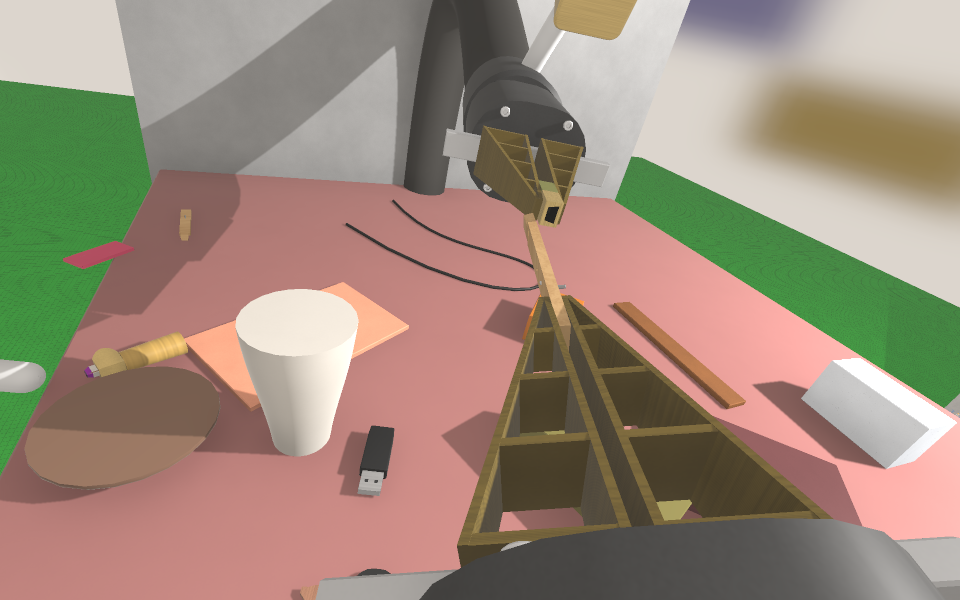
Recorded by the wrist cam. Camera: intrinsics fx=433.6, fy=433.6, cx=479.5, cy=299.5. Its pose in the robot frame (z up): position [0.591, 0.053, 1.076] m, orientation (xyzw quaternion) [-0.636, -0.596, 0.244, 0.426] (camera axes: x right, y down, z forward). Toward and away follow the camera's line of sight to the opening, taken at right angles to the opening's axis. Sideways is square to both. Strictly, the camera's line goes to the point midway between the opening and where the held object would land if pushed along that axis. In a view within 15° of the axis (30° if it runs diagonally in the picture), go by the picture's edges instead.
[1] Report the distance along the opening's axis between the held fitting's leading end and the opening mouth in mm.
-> 10.7 mm

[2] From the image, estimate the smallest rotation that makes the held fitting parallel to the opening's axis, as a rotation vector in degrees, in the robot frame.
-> [0, 0, 0]

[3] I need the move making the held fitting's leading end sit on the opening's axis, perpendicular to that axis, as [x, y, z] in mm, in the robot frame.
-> [1.4, 11.0, -0.2]

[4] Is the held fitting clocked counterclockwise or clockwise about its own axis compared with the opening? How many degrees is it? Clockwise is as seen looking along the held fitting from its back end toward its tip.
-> counterclockwise, 15°

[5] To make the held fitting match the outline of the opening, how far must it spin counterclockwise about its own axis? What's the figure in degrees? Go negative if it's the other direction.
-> -15

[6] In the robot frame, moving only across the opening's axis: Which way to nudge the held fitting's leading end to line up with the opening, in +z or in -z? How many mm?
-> -z, 0.2 mm

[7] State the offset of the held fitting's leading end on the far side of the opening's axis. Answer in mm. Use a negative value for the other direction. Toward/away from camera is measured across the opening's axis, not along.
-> -6.4

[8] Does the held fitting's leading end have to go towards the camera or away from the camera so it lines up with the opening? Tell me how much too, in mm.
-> away, 6.4 mm

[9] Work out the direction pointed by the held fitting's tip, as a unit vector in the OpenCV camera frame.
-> [-0.04, -0.58, 0.81]

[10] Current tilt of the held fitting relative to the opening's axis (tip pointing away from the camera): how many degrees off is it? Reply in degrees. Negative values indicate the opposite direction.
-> 0

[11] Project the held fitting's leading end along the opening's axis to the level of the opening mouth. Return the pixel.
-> (524, 209)

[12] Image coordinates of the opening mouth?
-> (551, 214)

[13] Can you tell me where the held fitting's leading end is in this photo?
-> (528, 220)

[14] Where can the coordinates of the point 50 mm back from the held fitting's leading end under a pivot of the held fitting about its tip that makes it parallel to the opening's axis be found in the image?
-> (551, 297)
